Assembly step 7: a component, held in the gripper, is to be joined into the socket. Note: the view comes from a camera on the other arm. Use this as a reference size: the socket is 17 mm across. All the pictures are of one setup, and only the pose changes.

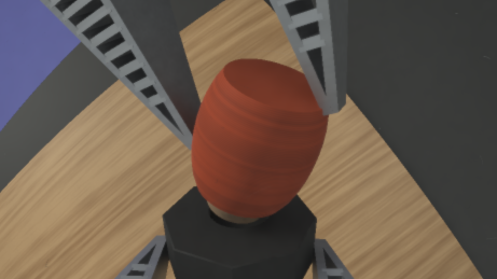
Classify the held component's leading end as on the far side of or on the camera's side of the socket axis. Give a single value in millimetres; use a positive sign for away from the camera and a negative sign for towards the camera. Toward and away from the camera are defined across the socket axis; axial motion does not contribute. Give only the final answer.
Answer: -3

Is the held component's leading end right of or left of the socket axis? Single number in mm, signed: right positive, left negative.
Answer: -1

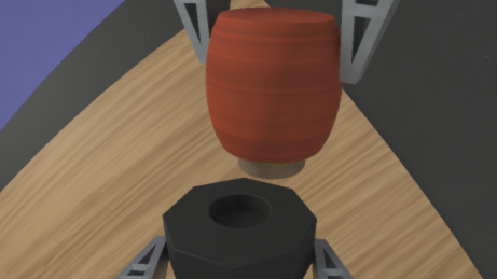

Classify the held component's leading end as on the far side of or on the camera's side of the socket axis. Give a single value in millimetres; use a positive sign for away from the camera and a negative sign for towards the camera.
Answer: -7

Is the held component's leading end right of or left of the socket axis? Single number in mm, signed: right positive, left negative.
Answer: 8

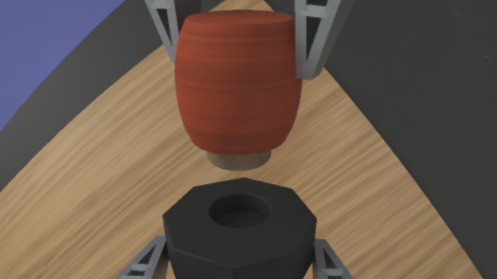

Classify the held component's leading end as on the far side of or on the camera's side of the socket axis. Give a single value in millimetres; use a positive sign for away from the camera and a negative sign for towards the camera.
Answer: 0

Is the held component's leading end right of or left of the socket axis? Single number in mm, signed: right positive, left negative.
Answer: 0

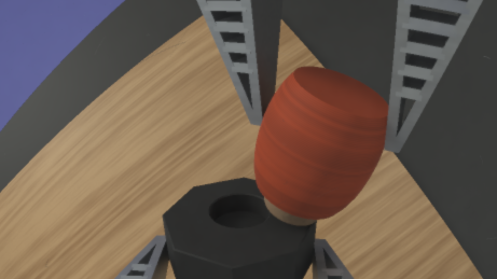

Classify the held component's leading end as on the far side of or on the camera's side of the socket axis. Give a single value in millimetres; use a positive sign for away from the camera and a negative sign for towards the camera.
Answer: -1

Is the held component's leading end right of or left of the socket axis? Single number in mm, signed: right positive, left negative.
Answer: 14

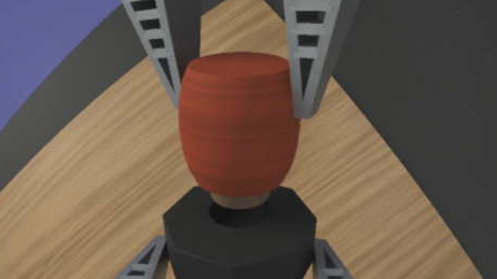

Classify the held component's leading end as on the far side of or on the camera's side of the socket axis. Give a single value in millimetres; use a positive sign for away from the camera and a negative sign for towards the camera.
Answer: 0

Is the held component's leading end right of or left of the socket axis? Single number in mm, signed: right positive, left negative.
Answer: 0

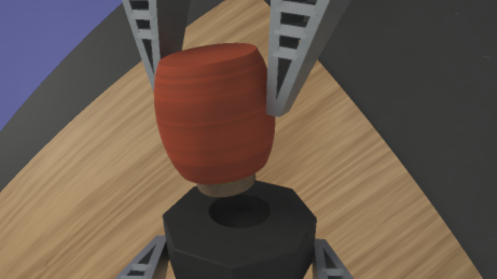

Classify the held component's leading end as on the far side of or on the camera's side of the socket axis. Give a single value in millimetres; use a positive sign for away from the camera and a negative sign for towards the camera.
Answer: 3

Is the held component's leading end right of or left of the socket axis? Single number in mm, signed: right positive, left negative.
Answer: -3

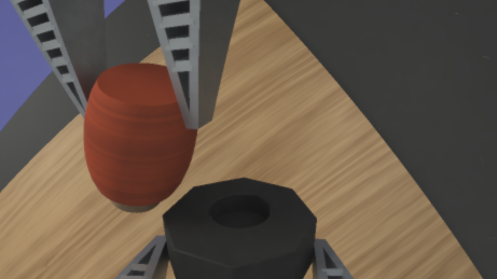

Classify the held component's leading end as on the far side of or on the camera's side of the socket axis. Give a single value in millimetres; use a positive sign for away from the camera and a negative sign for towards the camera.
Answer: 11

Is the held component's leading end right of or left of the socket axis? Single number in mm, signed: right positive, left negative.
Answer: -29

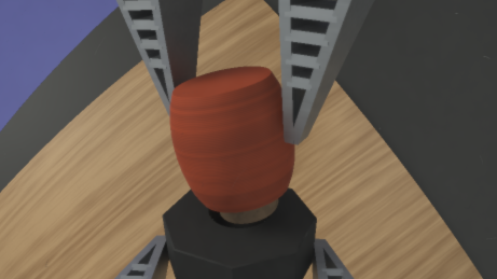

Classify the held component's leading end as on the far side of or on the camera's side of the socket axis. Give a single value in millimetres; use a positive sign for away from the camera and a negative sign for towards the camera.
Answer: -2

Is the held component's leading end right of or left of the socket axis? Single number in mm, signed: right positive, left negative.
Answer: 3
